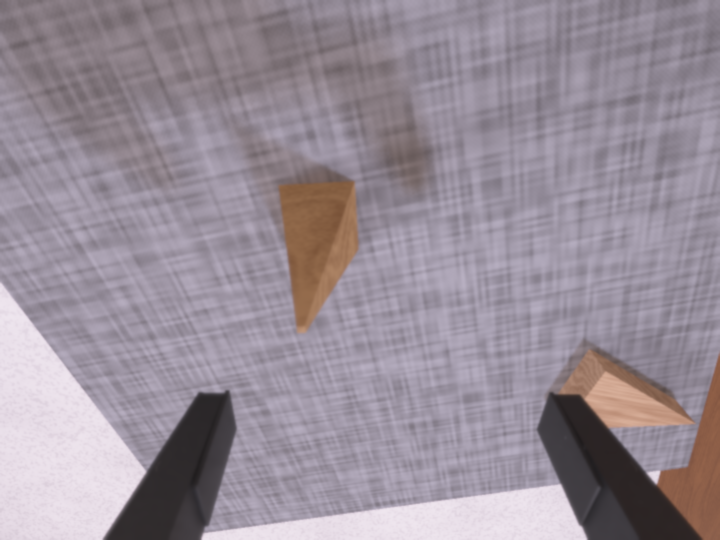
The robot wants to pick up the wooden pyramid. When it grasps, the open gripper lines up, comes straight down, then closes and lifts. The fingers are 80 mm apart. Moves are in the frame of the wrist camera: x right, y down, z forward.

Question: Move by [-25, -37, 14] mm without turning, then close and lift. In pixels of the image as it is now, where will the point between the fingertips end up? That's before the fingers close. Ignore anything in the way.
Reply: [300, 268]

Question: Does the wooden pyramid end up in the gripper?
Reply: Yes.

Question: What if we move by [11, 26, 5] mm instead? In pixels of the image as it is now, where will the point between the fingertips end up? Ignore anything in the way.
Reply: [427, 500]

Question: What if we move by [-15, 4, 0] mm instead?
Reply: [332, 426]

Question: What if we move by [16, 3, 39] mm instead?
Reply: [425, 381]

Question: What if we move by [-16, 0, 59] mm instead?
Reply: [337, 361]

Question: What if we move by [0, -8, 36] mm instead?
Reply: [381, 352]

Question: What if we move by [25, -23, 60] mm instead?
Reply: [440, 302]

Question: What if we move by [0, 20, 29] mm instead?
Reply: [383, 442]

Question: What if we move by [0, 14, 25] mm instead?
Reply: [383, 427]
